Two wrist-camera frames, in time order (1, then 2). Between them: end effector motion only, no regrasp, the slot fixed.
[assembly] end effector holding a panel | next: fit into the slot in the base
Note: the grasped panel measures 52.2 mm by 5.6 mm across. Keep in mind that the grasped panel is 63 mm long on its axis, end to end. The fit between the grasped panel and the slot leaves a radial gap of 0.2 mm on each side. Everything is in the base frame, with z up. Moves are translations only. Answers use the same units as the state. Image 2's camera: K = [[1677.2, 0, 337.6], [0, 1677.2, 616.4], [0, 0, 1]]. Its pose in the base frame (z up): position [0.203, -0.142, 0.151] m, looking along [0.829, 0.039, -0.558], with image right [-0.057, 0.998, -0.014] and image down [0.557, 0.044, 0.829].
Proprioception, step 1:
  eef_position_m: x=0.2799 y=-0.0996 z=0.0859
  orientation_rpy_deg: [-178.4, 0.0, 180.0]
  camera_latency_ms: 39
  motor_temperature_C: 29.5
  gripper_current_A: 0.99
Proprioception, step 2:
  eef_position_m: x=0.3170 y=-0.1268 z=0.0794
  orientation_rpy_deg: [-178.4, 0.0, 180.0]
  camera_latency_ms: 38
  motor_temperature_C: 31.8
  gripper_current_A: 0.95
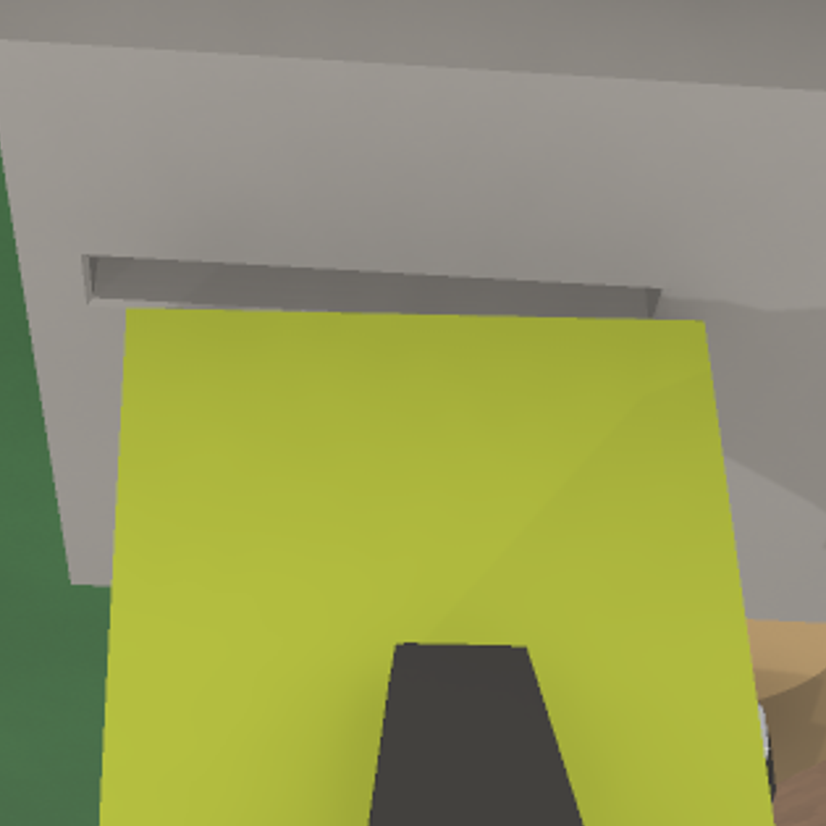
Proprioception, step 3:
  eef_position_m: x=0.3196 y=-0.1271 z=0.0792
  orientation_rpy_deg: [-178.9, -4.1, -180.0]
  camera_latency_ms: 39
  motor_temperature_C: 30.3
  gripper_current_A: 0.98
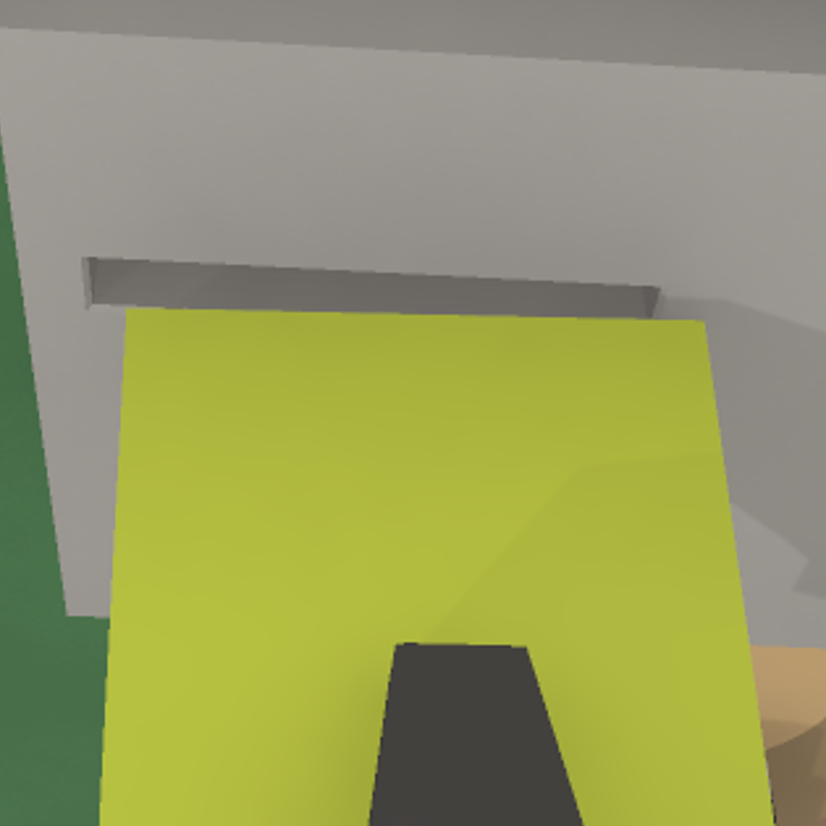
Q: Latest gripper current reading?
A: 0.98 A
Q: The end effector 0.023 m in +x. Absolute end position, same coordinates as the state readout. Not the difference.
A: x=0.3426 y=-0.1271 z=0.0792
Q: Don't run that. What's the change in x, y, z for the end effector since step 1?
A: x=0.0397 y=-0.0275 z=-0.0067
